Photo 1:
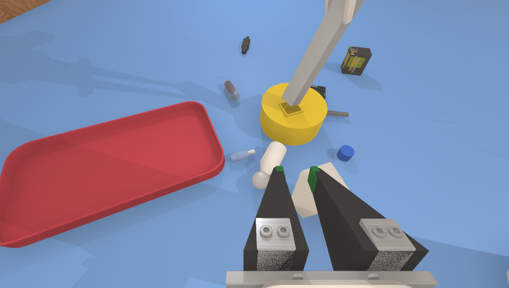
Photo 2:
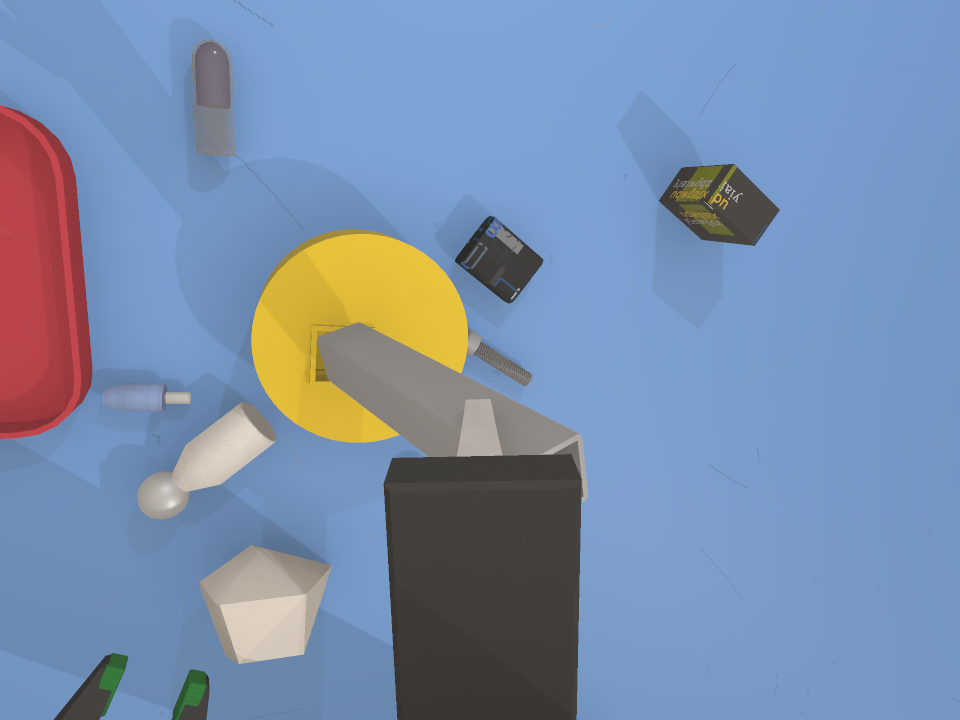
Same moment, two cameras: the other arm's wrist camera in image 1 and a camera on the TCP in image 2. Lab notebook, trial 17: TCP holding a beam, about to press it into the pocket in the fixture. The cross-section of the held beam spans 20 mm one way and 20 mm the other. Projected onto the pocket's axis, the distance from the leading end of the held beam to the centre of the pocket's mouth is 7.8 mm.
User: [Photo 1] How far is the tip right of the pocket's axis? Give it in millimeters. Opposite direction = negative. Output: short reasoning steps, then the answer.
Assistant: Tip at (290, 100), pocket at (290, 106)
Gap along the axis ≈ 7.8 mm
Pushed straight in, it lands at (289, 104)
Its miss has a component of 1.9 px left
Scale that way ≈ 0.73 px/mm
Offset = 1.9 / 0.73 = 2.6 mm
Answer: -2.6
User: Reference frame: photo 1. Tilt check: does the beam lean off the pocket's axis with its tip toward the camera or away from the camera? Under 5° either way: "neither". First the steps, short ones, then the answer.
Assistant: Tip at (290, 100)
50 mm back along its center line: (310, 66)
If it were straight, that would be at (298, 67)
The difference has a component of 4.6 px away from the camera
At about 0.5 px/mm, that's 4.6 / 0.5 = 9.2 mm
Its rear end leans asin(9.2 / 50) = 11° that way, so its tip points toward the camera
Answer: toward
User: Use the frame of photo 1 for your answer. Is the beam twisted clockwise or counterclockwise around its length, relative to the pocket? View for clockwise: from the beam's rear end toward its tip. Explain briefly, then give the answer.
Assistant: Across its tip, its midline runs from (285, 95) to (295, 105)
Matched to the pocket, that would run from (287, 95) to (294, 105)
So it's rolled about 18° counterclockwise
Answer: counterclockwise
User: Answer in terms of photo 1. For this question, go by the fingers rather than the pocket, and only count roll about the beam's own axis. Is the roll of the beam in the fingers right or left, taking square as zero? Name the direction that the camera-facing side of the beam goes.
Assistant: right
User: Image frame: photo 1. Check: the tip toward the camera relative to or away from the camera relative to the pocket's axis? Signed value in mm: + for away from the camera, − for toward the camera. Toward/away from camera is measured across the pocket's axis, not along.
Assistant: 3.6
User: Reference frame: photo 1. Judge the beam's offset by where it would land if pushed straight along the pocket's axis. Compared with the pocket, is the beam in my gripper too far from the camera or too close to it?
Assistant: It's too far from the camera.
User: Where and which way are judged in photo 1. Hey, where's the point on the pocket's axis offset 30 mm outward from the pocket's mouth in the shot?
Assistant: (295, 89)
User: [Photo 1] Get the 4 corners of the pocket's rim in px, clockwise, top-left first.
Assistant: (280, 103), (294, 99), (301, 110), (287, 114)
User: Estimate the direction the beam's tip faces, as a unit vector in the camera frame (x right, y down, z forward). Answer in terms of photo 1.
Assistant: [-0.32, 0.63, 0.71]
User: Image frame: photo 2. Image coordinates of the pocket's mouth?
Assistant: (342, 357)
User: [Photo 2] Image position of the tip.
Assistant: (345, 351)
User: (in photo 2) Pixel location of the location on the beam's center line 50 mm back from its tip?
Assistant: (401, 386)
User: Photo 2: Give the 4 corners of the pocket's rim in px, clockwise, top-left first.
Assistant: (317, 330), (370, 333), (367, 382), (315, 381)
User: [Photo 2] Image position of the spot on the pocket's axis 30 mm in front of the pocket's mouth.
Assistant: (348, 376)
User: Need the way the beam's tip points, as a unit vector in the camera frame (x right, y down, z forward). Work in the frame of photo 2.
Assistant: [-0.56, -0.26, 0.79]
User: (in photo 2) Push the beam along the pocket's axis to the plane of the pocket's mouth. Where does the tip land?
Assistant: (343, 347)
